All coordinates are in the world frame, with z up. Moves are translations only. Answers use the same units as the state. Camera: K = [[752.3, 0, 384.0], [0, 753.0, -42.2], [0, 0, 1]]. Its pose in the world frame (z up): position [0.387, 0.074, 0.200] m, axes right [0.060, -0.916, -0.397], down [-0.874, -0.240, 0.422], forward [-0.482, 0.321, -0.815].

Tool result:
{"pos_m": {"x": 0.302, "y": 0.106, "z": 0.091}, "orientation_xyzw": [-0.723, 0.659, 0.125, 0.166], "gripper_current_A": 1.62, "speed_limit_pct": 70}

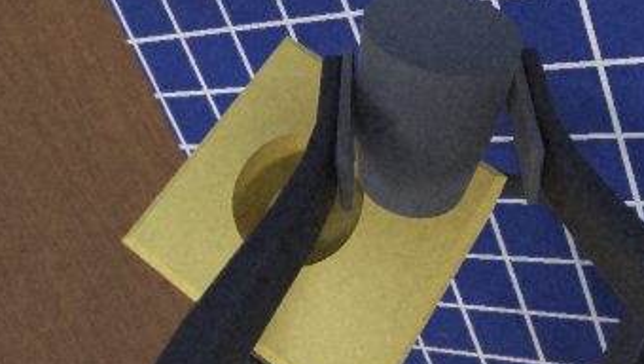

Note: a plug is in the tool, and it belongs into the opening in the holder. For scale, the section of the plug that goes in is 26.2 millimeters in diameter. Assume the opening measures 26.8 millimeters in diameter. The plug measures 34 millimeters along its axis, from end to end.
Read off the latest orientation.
[-0.723, 0.659, 0.125, 0.166]
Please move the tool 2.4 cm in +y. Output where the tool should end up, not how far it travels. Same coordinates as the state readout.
{"x": 0.302, "y": 0.130, "z": 0.091}
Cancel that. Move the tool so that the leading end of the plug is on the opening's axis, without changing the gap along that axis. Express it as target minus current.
{"x": -0.003, "y": 0.021, "z": 0.010}
